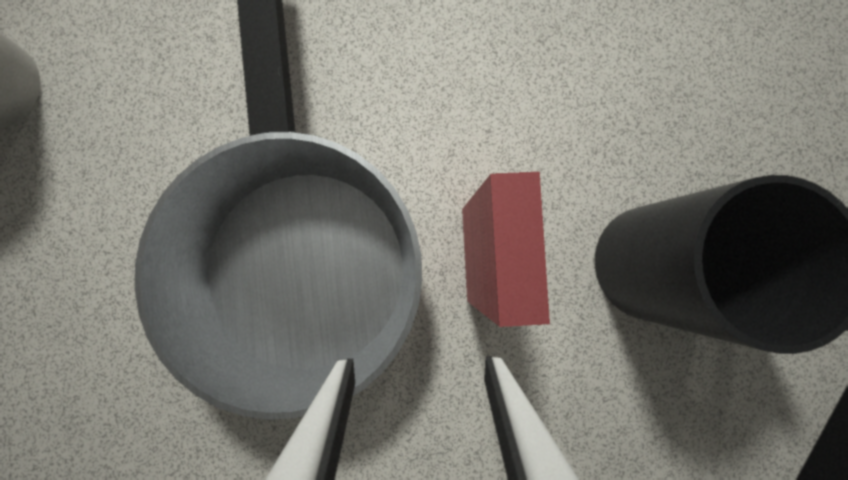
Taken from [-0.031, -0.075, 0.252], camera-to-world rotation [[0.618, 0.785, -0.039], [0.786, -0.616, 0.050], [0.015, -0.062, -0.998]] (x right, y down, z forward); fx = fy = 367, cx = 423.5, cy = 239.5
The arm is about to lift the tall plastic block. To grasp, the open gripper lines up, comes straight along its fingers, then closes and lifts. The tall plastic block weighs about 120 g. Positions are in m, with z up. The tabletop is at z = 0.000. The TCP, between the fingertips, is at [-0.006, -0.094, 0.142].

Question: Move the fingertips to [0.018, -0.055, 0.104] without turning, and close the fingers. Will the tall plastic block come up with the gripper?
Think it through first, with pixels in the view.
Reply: Open fingertips: [486, 327] and [581, 326]
Their height above the table: 0.104 m
Way in: clear.
Between the pads: nothing. They close 0.003 m short of it.
Answer: No

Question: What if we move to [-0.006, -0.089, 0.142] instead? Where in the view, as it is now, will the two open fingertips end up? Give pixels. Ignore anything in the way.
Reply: [368, 359] and [497, 357]

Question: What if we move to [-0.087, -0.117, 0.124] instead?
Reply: [170, 210] and [280, 209]
